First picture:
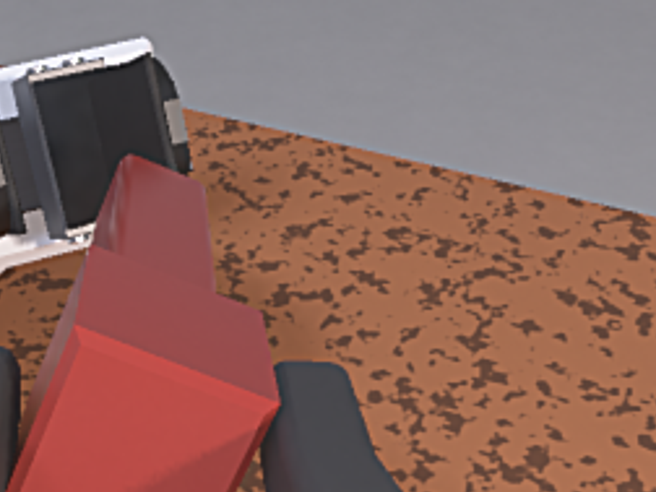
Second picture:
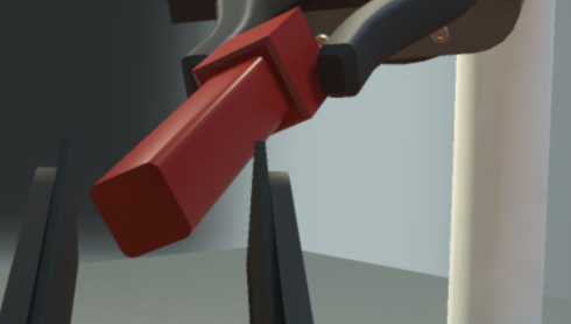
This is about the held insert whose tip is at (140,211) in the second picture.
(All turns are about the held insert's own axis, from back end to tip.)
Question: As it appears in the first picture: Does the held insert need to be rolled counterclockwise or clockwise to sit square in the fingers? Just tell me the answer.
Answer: Counterclockwise

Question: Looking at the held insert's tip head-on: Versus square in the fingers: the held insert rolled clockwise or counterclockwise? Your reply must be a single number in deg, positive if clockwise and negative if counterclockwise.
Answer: -19

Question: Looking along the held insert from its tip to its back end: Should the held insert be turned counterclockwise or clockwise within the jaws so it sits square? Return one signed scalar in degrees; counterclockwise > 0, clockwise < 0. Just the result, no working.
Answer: -19
